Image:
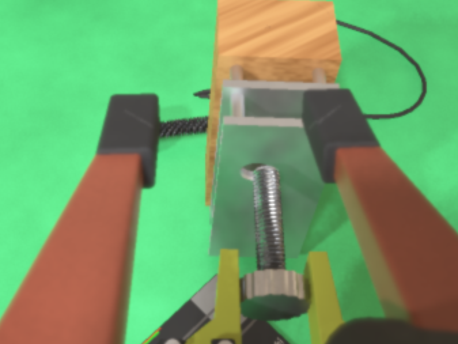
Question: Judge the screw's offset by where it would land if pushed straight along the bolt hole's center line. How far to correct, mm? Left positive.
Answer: 4 mm
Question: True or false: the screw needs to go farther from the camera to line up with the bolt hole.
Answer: True
